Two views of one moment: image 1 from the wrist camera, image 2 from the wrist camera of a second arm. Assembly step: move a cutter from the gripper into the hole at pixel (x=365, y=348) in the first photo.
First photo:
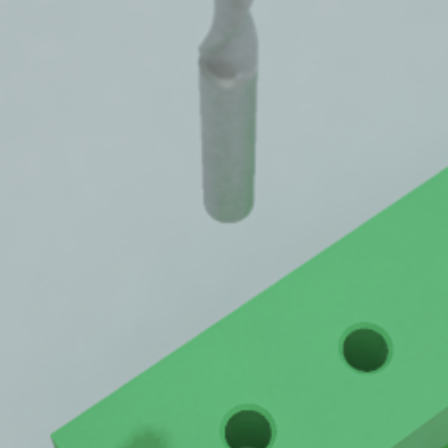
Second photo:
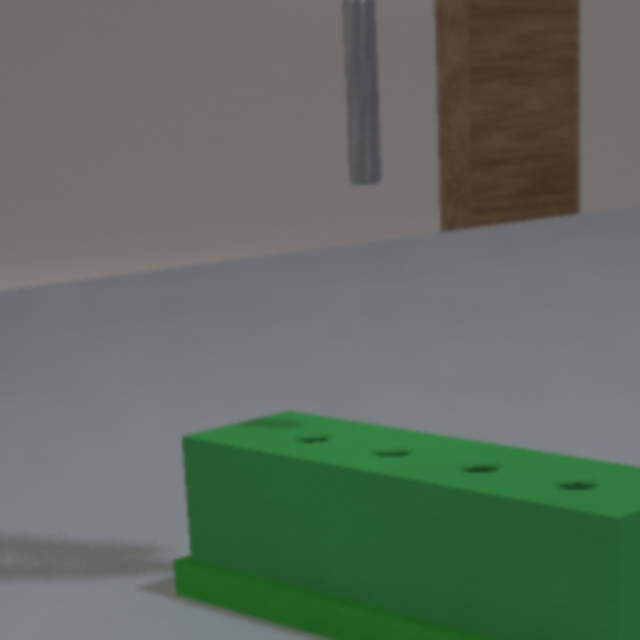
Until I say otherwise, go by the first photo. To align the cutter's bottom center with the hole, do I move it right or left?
right
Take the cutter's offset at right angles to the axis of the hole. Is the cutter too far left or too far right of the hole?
left
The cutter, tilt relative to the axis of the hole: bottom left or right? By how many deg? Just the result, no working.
0°
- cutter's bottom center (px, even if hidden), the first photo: (228, 202)
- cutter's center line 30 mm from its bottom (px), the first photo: (228, 40)
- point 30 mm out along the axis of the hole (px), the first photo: (387, 244)
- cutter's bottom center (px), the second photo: (365, 183)
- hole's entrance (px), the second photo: (392, 451)
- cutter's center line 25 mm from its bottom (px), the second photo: (359, 12)
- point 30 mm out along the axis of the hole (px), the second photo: (385, 251)
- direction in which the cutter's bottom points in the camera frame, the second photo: [0.04, 0.96, 0.29]
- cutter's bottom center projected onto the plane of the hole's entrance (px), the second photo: (375, 429)
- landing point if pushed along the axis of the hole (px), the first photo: (229, 343)
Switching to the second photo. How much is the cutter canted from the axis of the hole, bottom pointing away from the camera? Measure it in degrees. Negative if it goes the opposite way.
0
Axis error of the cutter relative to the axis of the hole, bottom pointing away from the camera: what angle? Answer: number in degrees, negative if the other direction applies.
0
